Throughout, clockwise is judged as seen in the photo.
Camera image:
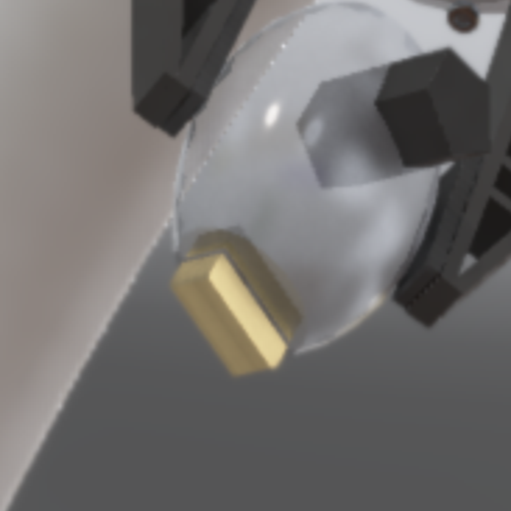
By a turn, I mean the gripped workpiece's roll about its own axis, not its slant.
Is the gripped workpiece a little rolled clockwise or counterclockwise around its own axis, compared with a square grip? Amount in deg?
24° clockwise
